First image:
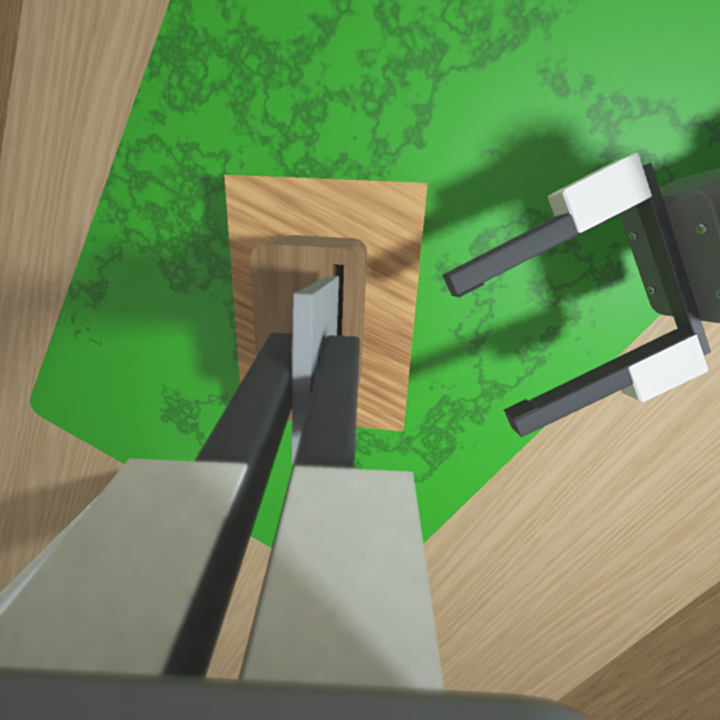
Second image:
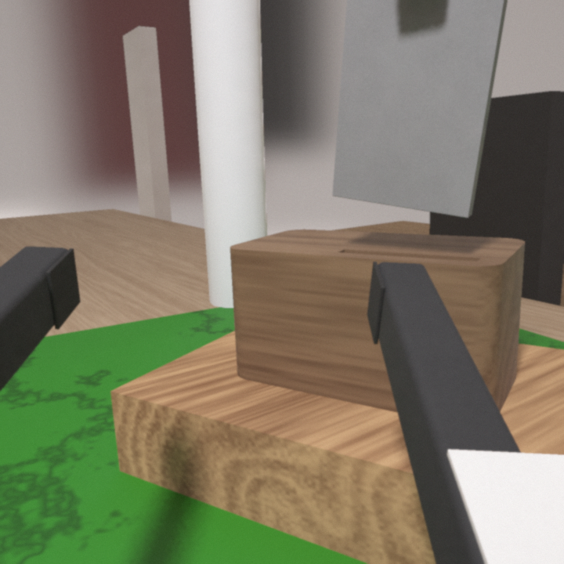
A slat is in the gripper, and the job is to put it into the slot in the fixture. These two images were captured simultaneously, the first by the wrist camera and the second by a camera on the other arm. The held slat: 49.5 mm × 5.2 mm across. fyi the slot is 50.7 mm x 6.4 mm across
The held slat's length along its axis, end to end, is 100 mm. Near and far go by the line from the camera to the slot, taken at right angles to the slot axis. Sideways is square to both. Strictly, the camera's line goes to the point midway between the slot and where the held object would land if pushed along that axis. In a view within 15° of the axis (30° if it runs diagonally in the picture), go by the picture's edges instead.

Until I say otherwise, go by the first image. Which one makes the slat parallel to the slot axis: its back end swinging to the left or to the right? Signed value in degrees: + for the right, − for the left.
0
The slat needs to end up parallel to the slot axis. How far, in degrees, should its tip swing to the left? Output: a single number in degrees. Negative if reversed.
0
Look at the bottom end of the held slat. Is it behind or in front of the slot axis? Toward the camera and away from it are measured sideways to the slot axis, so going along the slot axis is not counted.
Behind
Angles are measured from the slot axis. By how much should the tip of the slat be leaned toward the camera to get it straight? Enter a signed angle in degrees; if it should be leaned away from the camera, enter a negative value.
9°
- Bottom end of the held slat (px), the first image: (331, 324)
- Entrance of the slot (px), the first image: (337, 310)
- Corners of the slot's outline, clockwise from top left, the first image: (332, 263), (344, 264), (341, 352), (330, 352)
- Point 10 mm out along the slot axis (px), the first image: (334, 315)
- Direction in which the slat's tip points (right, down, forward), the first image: [0.02, -0.24, 0.97]
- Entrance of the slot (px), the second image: (405, 254)
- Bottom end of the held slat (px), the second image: (398, 205)
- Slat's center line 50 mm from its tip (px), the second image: (416, 51)
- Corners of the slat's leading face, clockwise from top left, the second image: (332, 196), (338, 193), (471, 215), (467, 218)
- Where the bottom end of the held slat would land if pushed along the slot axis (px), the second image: (398, 254)
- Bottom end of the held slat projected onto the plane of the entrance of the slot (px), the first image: (337, 315)
